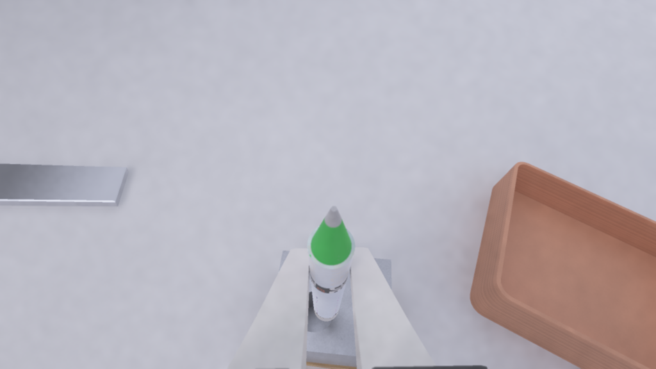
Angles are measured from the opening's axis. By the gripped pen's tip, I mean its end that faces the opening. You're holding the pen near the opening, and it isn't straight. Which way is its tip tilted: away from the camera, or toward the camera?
away
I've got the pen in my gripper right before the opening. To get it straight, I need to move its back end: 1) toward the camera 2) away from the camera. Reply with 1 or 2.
2
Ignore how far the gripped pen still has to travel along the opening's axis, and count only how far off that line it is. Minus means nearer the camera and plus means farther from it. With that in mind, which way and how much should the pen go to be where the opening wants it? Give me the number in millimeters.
+2.5 mm
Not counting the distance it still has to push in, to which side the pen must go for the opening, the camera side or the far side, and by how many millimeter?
To the far side, 2.5 mm.
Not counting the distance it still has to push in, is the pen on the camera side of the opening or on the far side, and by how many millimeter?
On the camera side, 2.5 mm.
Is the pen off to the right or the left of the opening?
It's off to the right.
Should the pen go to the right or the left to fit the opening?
It should go to the left.
